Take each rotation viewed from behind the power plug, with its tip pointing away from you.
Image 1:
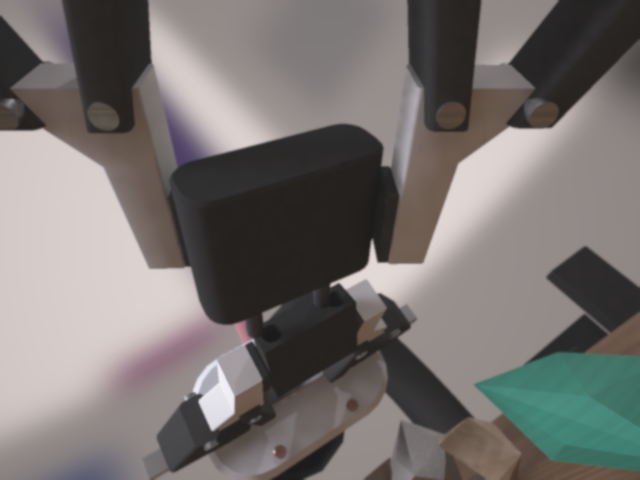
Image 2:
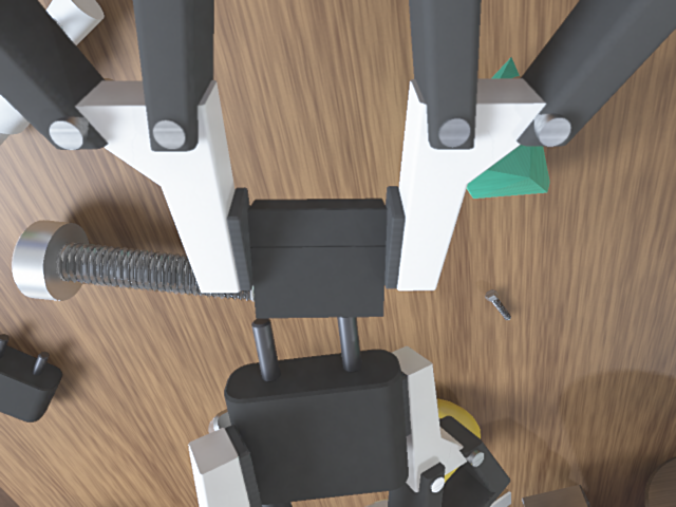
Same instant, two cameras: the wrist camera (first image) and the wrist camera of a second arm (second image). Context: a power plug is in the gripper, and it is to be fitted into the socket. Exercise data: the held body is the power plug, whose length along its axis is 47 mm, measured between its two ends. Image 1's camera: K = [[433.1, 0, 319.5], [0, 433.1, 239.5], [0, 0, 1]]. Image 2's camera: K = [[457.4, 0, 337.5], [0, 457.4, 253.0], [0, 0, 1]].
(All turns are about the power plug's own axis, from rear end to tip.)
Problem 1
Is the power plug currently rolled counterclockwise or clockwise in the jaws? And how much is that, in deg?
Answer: counterclockwise, 28°
